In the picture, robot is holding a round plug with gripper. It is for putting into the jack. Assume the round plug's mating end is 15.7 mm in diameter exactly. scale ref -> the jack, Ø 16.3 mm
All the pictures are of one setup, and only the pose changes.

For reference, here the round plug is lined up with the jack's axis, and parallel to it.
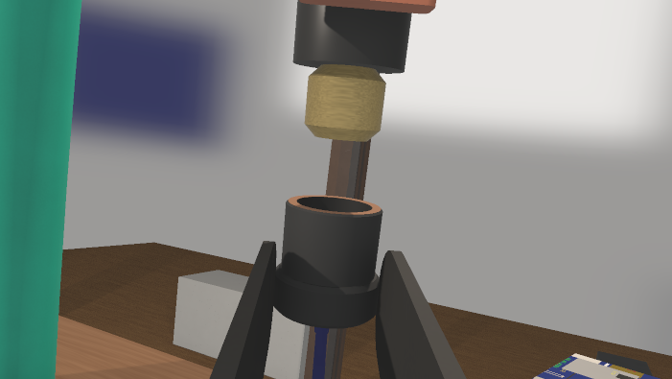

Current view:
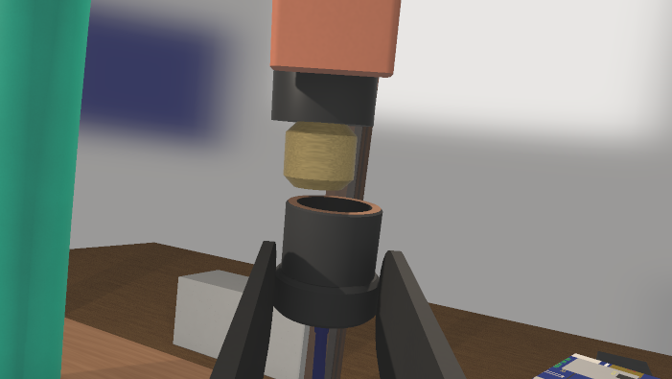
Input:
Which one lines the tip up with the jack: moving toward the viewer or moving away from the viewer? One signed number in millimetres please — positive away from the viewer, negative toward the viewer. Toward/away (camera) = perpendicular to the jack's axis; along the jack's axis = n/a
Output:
-5.1

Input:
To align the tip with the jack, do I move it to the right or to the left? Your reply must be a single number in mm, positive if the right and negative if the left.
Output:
+4.0

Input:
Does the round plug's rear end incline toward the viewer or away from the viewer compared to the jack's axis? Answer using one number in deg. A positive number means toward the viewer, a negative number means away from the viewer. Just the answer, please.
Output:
-3
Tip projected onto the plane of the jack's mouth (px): [316, 198]

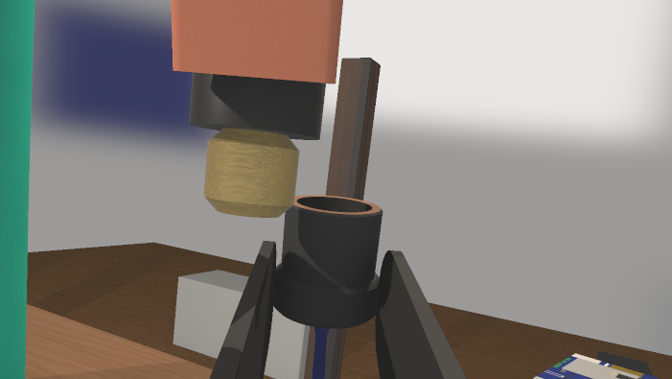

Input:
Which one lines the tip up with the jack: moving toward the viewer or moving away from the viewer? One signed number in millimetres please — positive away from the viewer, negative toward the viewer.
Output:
+19.8

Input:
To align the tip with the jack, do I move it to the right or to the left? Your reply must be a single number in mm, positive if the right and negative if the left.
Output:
+16.5

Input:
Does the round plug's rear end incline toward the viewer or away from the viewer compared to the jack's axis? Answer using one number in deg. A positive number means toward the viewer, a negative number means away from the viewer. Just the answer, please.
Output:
-7
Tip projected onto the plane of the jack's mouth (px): [247, 217]

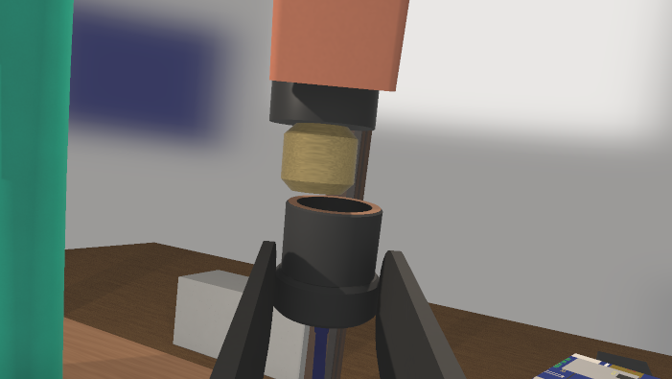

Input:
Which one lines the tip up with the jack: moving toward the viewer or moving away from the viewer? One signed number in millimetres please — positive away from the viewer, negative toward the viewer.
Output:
-0.5

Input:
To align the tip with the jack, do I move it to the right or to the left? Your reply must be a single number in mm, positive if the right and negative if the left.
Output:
+4.1

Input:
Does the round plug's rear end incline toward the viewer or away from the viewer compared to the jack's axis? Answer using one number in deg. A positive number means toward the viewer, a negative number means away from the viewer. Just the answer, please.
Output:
-6
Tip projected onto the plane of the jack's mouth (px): [315, 201]

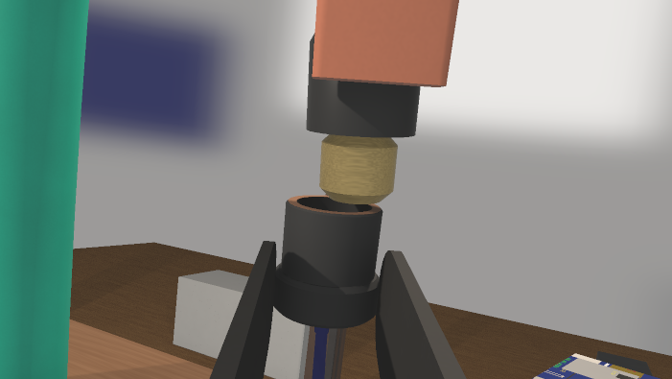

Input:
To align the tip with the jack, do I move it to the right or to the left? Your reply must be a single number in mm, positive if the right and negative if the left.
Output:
-4.3

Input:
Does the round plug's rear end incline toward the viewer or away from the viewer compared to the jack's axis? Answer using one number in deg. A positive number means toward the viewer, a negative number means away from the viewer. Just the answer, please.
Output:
+3
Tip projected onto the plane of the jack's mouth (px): [354, 206]

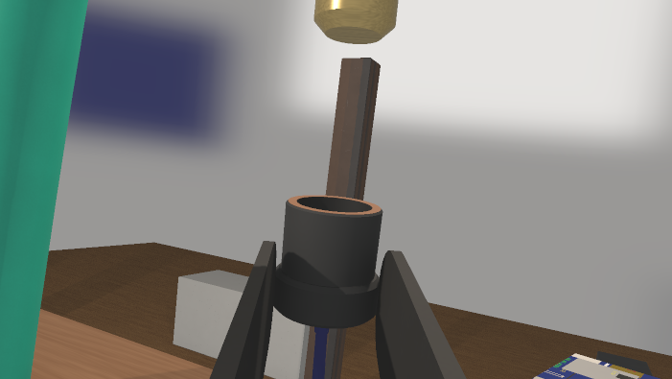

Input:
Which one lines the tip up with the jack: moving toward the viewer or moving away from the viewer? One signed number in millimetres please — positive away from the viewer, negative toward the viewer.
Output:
+2.5

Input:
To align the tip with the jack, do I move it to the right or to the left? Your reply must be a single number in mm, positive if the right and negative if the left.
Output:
-0.3

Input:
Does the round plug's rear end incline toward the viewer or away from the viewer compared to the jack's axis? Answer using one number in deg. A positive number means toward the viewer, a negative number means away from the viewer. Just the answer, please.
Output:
-9
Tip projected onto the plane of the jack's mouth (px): [335, 206]

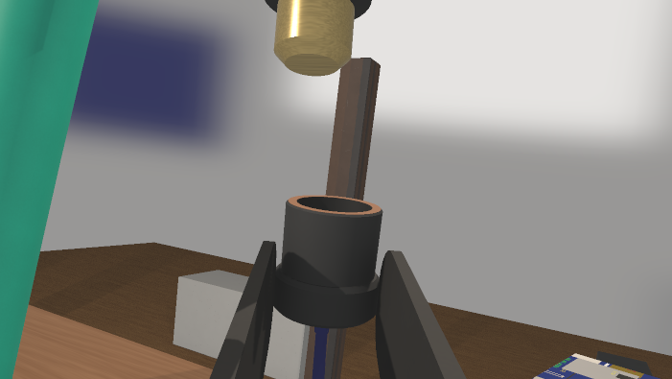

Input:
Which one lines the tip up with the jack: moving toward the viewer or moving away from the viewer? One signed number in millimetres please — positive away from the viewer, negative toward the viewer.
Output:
-0.5

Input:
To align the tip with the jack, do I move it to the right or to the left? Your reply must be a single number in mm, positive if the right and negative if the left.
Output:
+7.4

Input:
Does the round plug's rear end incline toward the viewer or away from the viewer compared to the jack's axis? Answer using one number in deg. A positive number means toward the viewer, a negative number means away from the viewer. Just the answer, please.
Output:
-18
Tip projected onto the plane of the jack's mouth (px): [300, 200]

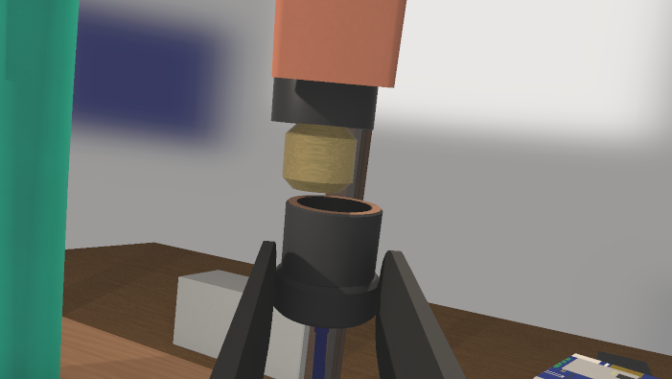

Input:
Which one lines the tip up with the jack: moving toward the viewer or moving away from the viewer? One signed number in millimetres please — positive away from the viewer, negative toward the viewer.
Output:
-4.8

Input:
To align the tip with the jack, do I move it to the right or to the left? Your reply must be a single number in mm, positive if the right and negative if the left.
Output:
+4.2

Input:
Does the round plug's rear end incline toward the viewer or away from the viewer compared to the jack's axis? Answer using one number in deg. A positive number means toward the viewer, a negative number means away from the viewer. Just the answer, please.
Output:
-3
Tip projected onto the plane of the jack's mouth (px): [315, 198]
